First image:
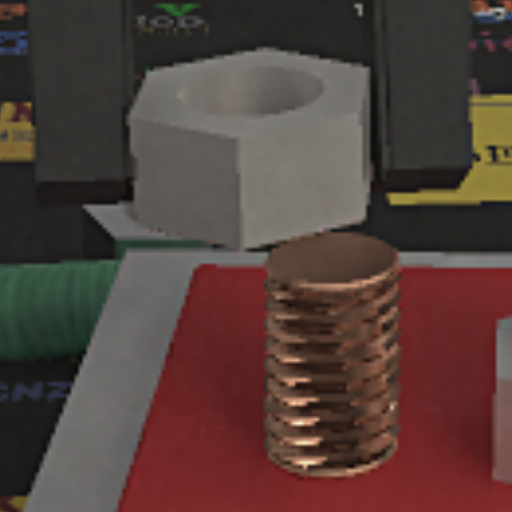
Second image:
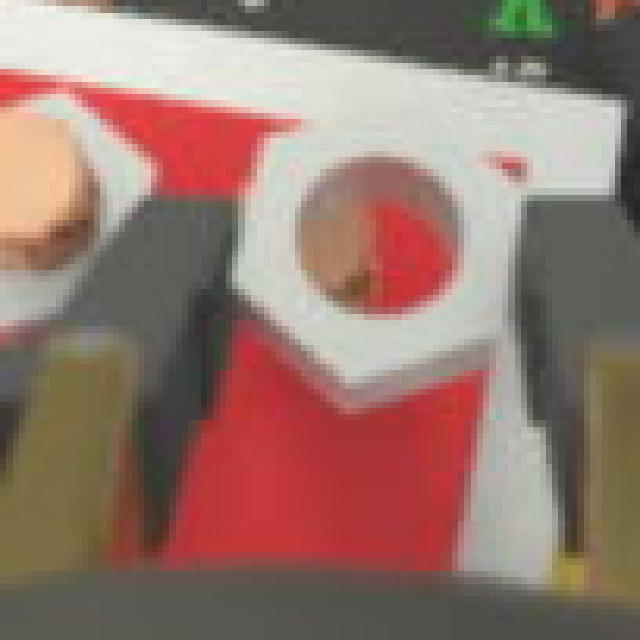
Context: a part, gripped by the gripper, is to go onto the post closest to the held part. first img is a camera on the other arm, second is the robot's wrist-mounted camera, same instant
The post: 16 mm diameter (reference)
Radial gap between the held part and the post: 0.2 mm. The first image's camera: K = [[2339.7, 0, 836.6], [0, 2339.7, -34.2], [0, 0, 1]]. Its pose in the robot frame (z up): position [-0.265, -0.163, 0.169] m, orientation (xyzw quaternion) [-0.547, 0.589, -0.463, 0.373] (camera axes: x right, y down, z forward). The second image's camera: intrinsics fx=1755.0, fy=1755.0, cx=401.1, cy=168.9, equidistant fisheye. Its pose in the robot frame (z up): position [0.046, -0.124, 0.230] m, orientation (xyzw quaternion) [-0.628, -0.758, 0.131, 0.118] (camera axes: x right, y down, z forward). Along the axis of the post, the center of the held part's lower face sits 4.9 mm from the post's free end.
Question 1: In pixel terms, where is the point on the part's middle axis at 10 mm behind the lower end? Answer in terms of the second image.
(378, 246)
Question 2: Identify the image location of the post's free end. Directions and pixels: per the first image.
(332, 257)
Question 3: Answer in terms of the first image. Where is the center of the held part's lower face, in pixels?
(258, 199)
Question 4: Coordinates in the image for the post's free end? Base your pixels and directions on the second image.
(300, 225)
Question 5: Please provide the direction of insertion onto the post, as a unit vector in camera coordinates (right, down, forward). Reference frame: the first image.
[-0.07, 0.95, 0.29]
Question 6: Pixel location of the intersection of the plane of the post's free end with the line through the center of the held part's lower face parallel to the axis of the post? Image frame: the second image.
(374, 289)
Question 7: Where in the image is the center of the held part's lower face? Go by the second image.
(374, 276)
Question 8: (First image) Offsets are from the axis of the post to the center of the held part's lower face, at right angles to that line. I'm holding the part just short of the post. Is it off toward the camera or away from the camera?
It's off away from the camera.
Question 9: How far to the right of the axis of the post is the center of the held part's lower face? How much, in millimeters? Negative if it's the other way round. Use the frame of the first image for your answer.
-8.5
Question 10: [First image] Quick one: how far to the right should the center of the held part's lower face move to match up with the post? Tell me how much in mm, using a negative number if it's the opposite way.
8.5
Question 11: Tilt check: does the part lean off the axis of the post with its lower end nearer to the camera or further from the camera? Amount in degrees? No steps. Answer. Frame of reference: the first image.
0°
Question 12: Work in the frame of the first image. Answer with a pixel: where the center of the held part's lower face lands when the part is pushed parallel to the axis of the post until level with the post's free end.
(258, 237)
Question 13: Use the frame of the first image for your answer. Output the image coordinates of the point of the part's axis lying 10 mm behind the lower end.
(254, 120)
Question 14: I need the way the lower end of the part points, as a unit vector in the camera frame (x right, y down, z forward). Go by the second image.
[-0.05, 0.35, 0.94]
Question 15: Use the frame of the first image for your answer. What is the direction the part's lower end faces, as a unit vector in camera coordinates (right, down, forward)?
[-0.03, 0.95, 0.30]
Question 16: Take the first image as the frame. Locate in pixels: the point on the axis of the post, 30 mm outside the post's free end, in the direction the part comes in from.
(333, 13)
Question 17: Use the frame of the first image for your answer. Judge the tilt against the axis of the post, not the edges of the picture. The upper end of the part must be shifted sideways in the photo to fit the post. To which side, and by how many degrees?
Right, 2°
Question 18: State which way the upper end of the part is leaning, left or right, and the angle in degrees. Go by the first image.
Left, 2 degrees
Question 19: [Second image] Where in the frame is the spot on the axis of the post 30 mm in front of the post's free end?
(286, 120)
